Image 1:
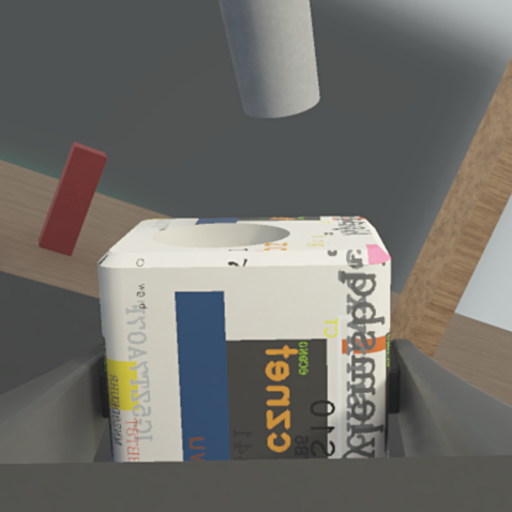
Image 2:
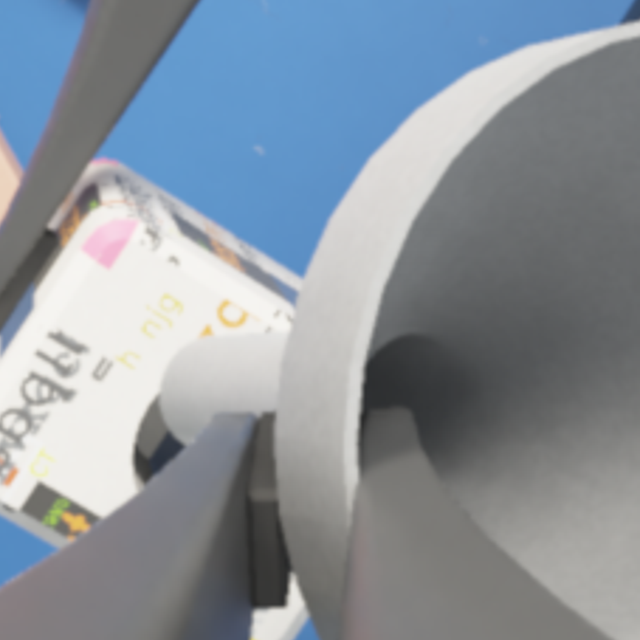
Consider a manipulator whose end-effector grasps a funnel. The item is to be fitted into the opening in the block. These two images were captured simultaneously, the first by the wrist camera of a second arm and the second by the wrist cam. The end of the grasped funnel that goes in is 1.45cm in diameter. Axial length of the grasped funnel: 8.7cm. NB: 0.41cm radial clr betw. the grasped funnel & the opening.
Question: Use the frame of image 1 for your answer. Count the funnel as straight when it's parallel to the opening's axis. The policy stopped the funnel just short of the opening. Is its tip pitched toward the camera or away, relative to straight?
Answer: Its tip is pitched away from the camera.

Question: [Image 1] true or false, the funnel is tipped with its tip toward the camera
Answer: false

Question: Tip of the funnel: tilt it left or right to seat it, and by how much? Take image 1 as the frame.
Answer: Left by 9°

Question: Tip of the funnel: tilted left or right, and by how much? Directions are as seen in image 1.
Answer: Right by 9°

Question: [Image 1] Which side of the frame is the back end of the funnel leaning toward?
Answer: Left

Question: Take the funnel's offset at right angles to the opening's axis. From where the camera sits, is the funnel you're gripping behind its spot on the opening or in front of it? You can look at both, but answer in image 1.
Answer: In front

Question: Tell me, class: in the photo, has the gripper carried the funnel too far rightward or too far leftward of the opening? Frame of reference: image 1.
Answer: It has carried it too far rightward.
